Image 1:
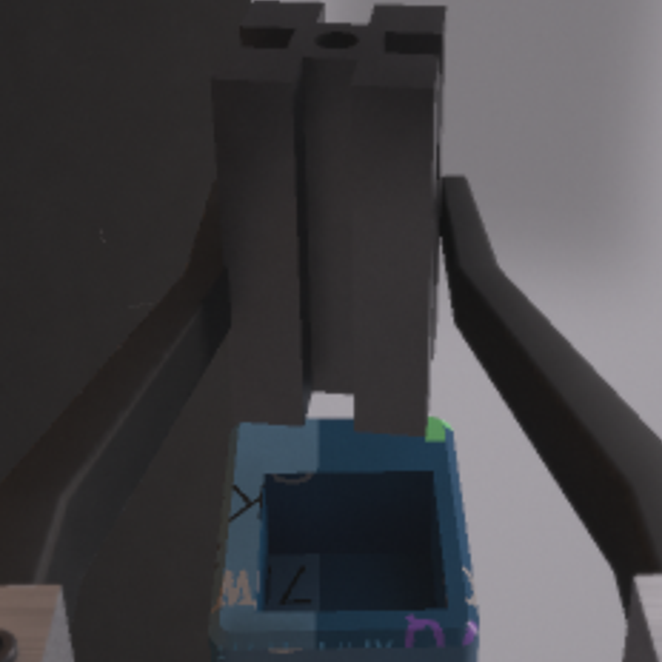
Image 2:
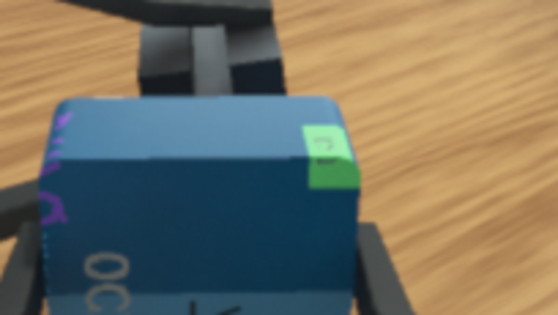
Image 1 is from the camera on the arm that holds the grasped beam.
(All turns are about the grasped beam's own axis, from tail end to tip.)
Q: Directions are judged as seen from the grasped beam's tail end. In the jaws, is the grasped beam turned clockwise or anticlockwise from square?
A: clockwise
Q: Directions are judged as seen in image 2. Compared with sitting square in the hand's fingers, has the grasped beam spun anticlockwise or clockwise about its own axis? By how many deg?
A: 8° anticlockwise
